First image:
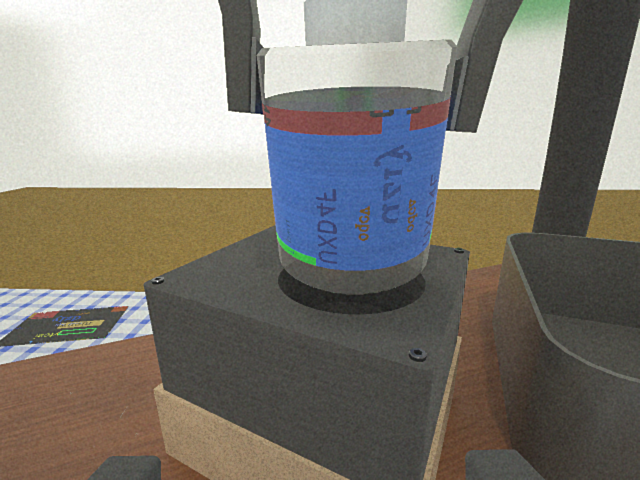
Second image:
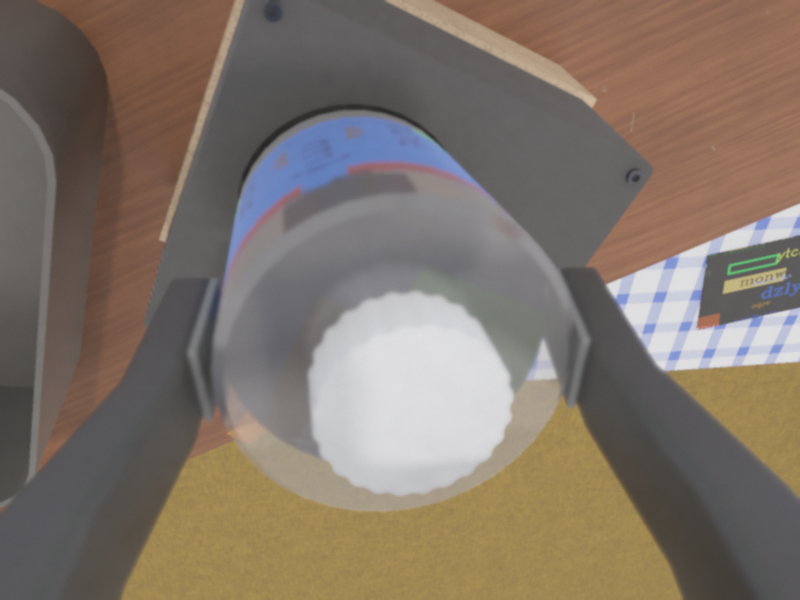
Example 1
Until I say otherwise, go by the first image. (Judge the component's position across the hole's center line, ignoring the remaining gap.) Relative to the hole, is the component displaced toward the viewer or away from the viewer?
Toward the viewer
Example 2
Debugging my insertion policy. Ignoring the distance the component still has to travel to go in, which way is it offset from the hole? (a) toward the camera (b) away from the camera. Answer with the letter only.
a
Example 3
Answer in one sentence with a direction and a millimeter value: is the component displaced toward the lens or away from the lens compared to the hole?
It is displaced 4 mm toward the lens.
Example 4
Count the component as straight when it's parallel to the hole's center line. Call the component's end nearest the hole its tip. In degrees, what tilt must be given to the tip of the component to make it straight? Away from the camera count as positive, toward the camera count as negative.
-11°
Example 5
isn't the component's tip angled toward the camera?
no
